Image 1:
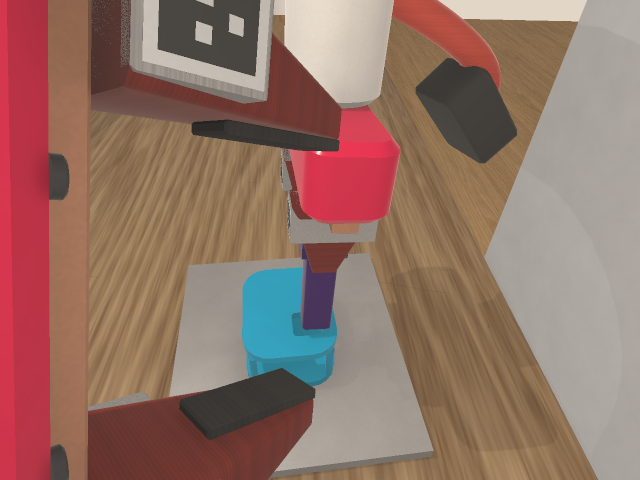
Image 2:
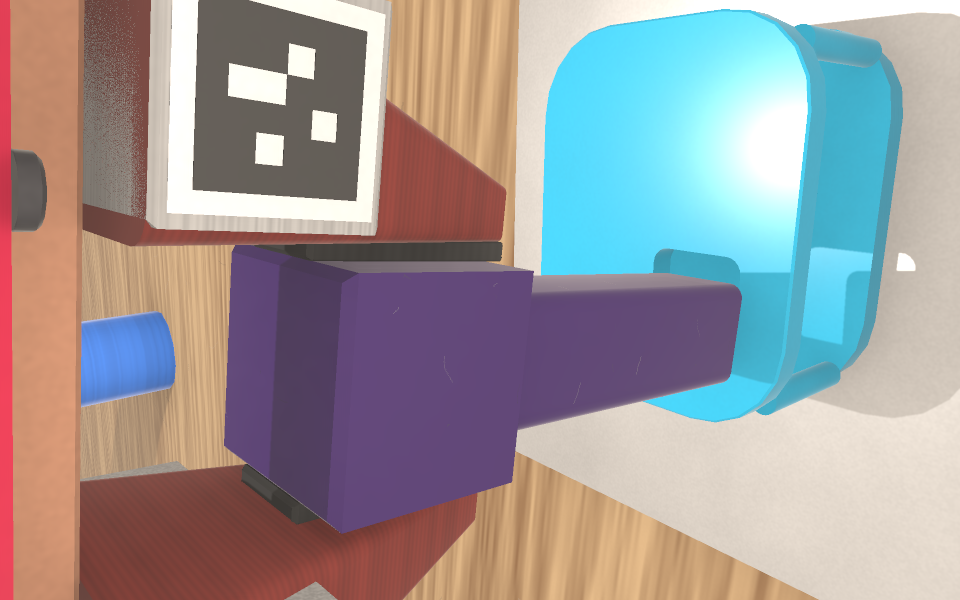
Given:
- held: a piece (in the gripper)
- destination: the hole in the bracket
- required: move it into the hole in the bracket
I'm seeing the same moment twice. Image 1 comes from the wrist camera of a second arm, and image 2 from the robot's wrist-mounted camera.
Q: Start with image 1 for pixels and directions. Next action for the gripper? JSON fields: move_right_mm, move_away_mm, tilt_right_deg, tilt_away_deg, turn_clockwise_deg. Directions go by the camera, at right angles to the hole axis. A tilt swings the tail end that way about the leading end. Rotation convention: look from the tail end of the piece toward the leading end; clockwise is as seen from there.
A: {"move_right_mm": -5.0, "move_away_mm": 2.0, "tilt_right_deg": -2, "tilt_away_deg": -7, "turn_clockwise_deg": 0}
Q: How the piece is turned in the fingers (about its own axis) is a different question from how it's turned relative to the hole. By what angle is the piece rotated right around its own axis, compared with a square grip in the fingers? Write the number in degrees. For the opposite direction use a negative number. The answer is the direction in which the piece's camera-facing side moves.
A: 0
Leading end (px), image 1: (315, 318)
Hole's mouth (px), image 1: (306, 323)
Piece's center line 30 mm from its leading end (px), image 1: (318, 280)
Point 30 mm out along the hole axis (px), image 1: (307, 290)
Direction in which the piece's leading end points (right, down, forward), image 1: [-0.07, 0.82, 0.56]
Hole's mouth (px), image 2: (692, 301)
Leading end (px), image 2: (690, 326)
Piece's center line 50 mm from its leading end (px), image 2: (478, 351)
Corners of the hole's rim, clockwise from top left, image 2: (654, 246), (741, 259), (732, 360), (648, 338)
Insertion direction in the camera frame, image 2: [0.77, -0.13, 0.63]
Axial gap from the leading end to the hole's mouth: 7 mm
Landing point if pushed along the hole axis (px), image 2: (713, 320)
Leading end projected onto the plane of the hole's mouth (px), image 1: (314, 326)
